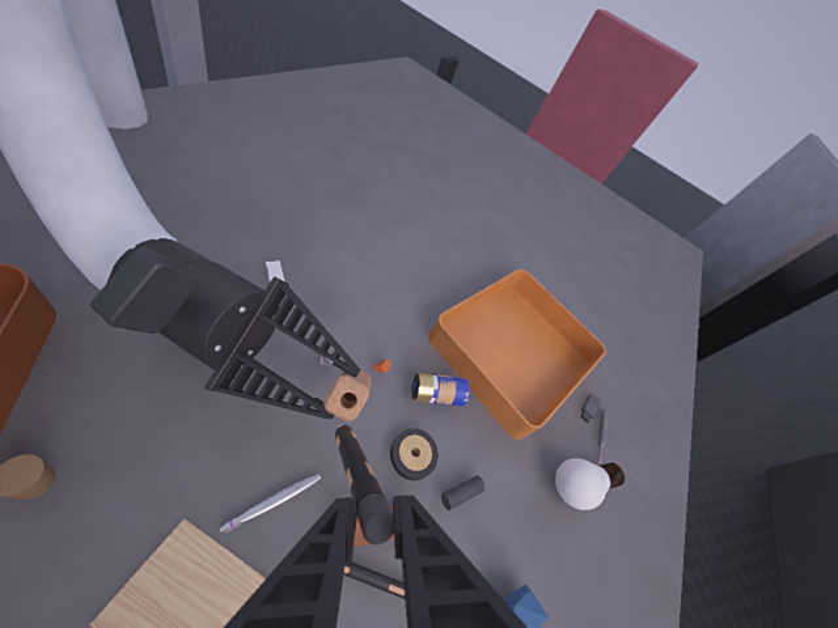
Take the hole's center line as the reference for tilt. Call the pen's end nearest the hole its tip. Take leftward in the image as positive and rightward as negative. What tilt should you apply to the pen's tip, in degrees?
-11.2°
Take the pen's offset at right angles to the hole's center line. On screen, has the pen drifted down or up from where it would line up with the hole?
Down
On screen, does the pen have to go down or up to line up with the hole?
Up
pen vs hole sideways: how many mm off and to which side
2 mm, left
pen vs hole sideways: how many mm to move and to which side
2 mm, right
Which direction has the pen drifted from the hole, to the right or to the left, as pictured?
It has drifted to the left.
